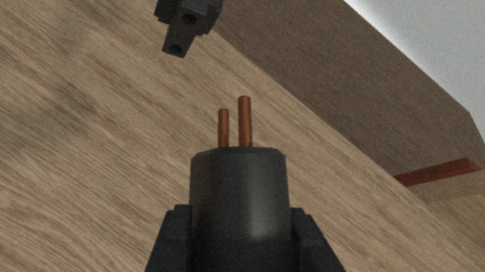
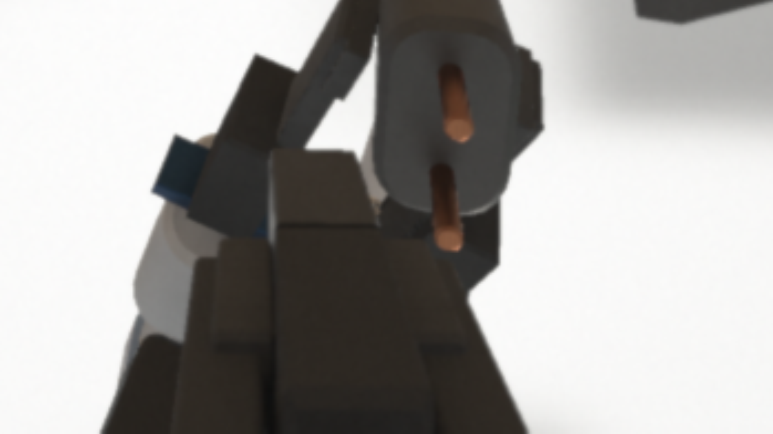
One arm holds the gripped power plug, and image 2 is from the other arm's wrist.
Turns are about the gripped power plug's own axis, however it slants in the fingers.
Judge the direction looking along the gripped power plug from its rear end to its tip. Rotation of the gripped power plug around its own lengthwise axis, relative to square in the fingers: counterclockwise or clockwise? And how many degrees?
Clockwise, 20°
